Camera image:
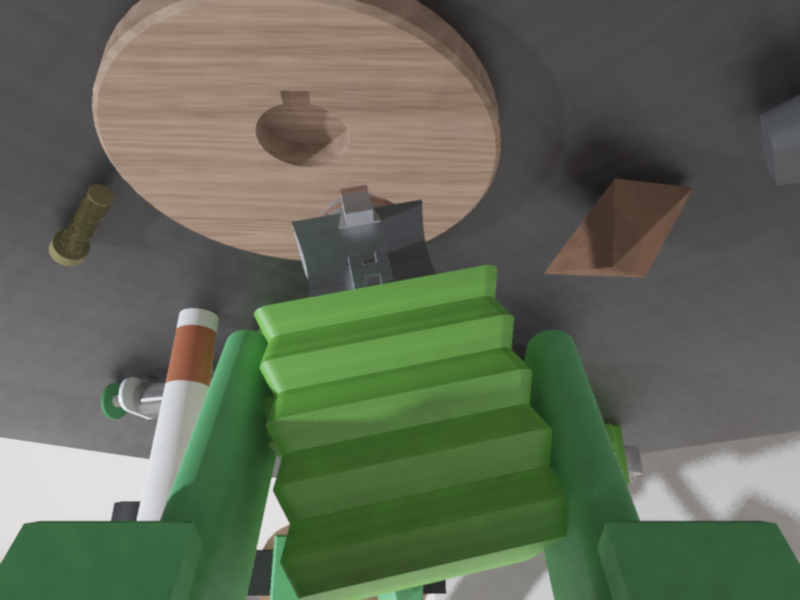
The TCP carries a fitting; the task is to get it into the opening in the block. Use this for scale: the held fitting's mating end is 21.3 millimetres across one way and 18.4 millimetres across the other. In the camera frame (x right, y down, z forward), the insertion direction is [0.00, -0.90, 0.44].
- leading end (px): (354, 212)
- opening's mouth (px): (303, 137)
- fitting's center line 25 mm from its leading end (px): (378, 324)
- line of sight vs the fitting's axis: 53°
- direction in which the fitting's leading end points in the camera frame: [-0.21, -0.86, 0.47]
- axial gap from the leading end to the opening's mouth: 1.59 cm
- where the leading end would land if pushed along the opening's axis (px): (357, 148)
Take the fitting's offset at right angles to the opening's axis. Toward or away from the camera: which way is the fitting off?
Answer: Away from the camera
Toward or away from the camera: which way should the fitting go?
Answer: Toward the camera
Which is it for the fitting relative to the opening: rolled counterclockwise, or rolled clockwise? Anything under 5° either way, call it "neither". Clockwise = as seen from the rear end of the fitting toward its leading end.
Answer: neither
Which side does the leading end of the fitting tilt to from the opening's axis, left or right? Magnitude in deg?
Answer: 11° left
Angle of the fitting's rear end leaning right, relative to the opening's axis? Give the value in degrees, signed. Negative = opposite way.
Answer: 11
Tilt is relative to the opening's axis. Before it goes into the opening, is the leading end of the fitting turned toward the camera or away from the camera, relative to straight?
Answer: away
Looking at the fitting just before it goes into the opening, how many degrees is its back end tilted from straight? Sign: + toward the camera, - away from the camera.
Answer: +5°
